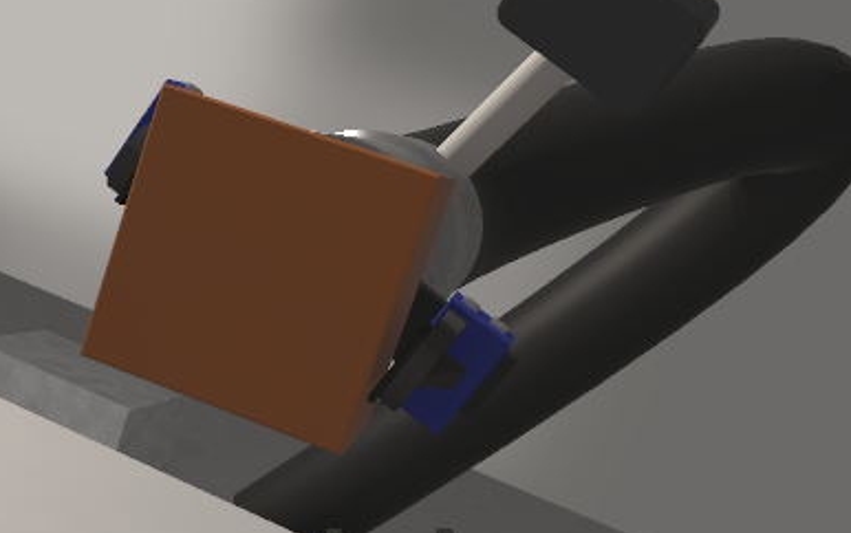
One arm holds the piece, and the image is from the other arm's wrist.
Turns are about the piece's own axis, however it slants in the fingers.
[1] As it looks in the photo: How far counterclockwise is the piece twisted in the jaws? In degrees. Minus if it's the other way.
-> 18
